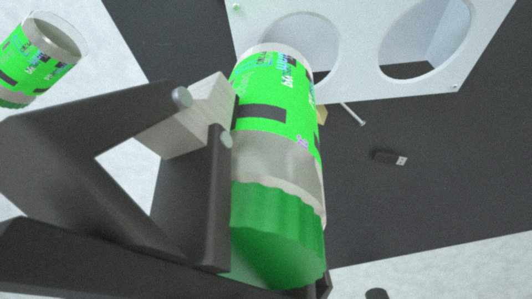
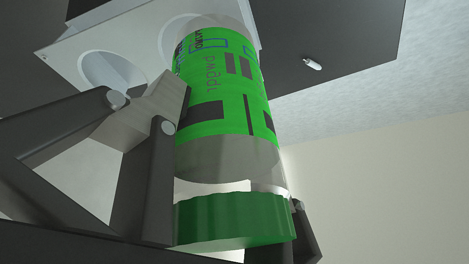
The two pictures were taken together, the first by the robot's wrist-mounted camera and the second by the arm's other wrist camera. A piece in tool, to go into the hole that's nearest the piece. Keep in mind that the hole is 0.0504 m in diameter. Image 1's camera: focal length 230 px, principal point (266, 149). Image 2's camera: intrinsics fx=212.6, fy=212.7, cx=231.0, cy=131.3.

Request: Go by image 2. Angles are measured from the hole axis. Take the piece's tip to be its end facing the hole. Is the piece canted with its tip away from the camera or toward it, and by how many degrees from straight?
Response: Tip toward the camera, 1.6°
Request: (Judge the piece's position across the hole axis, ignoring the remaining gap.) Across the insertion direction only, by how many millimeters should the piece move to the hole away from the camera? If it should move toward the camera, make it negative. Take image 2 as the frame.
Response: +15 mm
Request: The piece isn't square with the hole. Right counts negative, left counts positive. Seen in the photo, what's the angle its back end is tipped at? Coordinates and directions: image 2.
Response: -9.1°
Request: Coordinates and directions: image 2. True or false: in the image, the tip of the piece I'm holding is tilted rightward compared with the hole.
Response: False
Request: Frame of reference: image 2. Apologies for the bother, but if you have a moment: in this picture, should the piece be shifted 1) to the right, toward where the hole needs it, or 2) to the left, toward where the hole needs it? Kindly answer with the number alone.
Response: 2
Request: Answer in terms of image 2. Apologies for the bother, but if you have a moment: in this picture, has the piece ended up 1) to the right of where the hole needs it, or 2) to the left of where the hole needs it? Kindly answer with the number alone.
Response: 1
